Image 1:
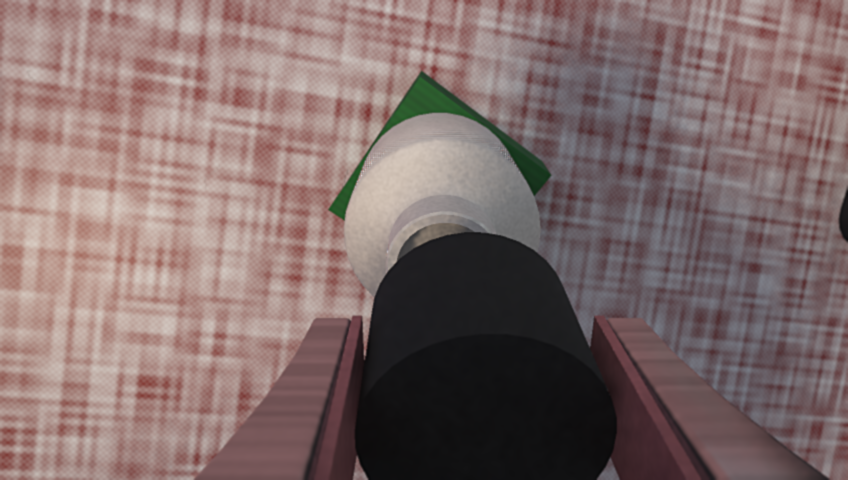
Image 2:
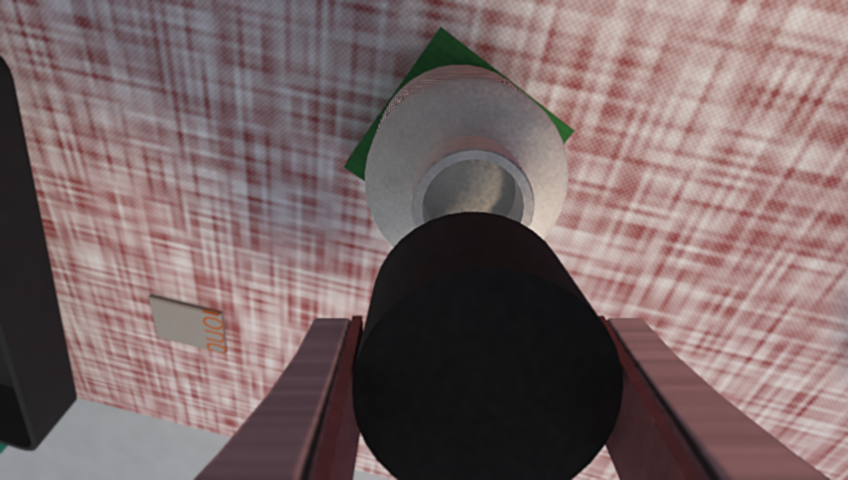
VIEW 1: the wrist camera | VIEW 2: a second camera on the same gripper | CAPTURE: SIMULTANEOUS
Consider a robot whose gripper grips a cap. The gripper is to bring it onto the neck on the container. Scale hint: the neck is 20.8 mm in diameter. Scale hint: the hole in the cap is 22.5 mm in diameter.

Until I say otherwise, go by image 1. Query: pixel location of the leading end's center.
(469, 319)
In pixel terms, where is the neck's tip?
(444, 268)
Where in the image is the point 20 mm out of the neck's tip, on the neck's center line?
(449, 326)
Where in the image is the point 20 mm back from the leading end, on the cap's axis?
(484, 434)
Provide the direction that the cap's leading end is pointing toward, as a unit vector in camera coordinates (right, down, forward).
[0.00, -0.44, 0.90]
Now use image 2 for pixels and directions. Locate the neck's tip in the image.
(473, 209)
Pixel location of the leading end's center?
(470, 306)
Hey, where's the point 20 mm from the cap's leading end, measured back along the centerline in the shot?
(486, 391)
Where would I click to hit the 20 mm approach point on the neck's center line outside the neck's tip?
(484, 256)
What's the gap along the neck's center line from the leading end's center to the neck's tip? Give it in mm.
25.8 mm
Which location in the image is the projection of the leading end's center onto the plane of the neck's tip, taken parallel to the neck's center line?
(458, 234)
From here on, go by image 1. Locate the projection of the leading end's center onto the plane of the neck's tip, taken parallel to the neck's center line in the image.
(458, 244)
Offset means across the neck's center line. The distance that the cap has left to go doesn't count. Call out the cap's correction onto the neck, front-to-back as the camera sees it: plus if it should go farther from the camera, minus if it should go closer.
+4.2 mm
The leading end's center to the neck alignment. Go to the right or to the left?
Left
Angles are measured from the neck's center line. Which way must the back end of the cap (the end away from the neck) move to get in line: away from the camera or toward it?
Toward it
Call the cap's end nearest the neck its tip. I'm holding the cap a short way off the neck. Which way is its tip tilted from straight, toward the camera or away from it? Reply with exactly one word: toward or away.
toward
